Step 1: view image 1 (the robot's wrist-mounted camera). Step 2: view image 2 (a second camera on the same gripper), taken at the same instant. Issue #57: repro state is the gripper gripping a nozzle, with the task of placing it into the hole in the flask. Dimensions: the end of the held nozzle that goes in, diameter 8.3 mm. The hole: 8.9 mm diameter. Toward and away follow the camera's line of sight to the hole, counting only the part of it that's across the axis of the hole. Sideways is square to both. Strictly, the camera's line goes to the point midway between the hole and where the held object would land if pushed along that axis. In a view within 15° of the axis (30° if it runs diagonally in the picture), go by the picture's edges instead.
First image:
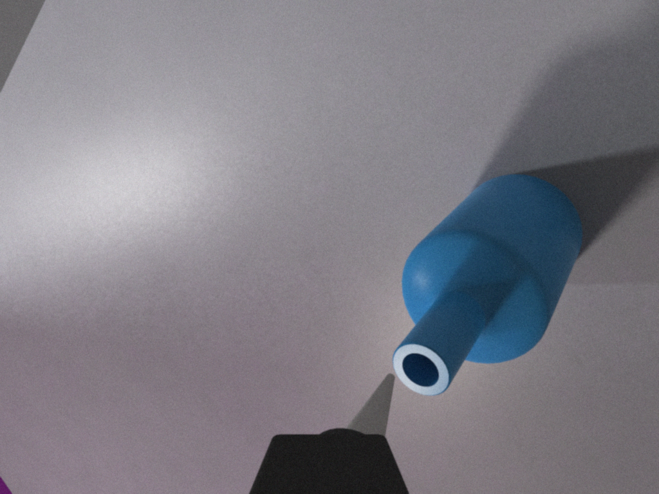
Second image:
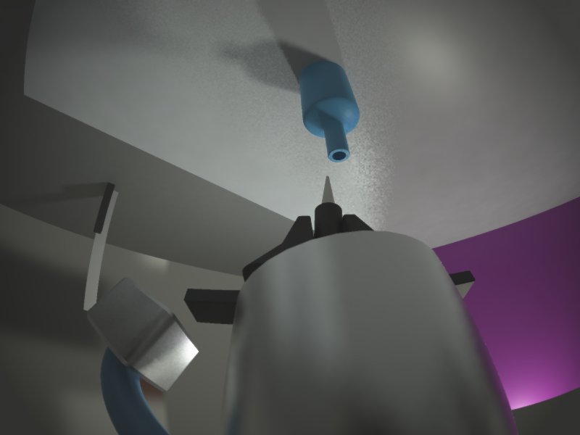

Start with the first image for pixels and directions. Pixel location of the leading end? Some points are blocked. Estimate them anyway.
(390, 377)
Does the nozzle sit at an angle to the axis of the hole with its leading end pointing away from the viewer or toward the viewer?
Away
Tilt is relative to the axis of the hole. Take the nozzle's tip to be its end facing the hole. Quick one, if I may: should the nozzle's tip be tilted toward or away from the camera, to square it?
Toward
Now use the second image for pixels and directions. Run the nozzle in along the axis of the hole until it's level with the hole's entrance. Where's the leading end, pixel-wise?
(324, 156)
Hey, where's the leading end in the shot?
(327, 176)
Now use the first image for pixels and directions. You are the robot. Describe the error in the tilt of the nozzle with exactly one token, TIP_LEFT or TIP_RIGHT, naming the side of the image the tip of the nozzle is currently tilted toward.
TIP_LEFT
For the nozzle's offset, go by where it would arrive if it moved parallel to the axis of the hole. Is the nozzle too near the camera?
Yes
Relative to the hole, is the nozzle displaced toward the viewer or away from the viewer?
Toward the viewer
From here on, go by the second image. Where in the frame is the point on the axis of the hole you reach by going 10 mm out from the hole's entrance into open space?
(341, 168)
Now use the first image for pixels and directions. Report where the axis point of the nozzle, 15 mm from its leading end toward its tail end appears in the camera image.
(369, 424)
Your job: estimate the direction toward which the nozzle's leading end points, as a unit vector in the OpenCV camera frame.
[0.34, -0.33, 0.88]
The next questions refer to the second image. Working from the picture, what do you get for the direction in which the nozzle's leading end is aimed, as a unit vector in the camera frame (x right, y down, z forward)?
[0.08, -0.81, 0.58]
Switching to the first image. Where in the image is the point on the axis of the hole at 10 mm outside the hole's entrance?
(401, 396)
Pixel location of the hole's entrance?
(420, 370)
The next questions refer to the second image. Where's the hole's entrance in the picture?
(339, 156)
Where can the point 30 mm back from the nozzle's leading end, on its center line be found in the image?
(328, 218)
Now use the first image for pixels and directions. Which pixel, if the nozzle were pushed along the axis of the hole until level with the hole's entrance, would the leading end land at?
(421, 336)
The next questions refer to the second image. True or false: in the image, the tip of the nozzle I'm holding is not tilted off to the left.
True
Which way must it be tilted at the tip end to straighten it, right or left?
left
